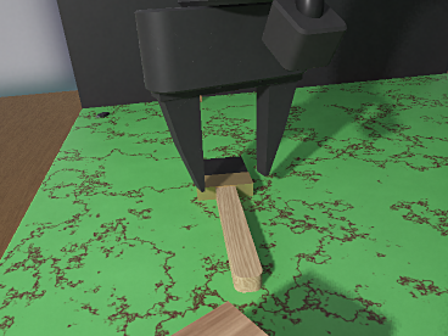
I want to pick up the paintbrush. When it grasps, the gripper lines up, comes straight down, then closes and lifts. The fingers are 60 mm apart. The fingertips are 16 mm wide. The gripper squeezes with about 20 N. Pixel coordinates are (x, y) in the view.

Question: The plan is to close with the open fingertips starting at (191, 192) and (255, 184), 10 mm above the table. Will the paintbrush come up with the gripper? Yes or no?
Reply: Yes
